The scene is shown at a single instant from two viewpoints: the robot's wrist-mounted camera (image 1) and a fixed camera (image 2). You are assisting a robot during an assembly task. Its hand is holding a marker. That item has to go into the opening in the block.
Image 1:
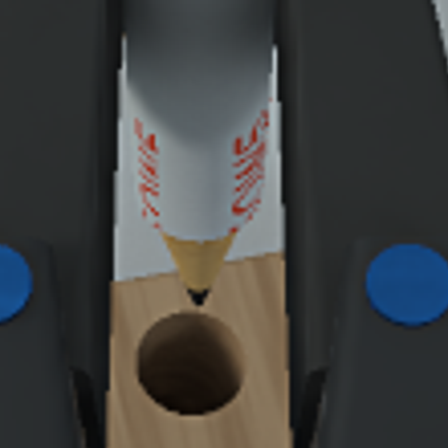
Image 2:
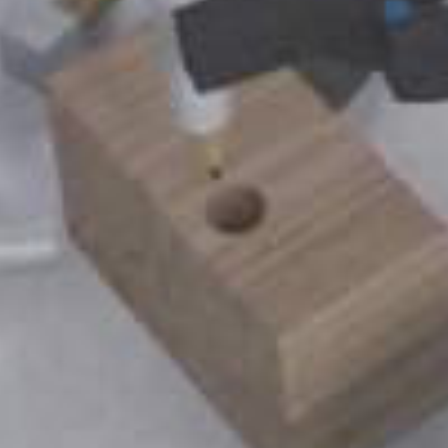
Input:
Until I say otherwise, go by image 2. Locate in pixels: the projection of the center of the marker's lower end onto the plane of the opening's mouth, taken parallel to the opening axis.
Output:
(221,215)
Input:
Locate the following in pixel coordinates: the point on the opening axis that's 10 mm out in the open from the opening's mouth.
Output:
(231,175)
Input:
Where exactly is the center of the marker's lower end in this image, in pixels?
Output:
(217,178)
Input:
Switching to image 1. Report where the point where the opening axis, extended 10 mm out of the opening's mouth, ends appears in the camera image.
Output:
(199,331)
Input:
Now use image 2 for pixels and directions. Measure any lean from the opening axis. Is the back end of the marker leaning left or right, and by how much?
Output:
Left, 3°
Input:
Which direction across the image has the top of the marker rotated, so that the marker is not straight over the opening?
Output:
Left
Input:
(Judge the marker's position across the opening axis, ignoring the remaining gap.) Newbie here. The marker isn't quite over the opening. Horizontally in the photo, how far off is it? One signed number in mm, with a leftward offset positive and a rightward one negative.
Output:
+3 mm
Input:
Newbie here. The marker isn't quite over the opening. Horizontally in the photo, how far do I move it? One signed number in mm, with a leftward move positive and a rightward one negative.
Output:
-3 mm
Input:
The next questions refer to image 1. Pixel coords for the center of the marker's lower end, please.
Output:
(198,301)
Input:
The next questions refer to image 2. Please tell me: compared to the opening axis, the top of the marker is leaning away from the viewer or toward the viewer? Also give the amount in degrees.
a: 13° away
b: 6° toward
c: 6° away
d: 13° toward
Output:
b
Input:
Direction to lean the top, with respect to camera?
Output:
Away from the camera.
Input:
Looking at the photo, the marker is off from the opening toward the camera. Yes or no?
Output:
Yes
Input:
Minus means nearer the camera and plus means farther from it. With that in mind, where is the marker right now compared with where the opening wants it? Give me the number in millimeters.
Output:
-1 mm
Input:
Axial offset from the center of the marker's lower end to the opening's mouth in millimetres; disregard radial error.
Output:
11 mm
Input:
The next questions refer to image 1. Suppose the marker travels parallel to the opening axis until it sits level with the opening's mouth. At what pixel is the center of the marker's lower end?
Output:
(190,337)
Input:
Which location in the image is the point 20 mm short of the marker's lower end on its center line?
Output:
(198,203)
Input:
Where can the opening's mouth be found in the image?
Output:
(191,363)
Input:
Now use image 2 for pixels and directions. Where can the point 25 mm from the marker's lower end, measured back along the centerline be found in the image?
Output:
(201,102)
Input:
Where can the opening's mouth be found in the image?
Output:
(235,209)
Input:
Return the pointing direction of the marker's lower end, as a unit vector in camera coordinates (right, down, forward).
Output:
[0.09, 0.72, 0.69]
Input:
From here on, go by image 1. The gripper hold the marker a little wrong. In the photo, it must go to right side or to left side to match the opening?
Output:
Right side
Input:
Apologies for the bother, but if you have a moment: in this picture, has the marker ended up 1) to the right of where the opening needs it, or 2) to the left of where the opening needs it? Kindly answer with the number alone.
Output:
2
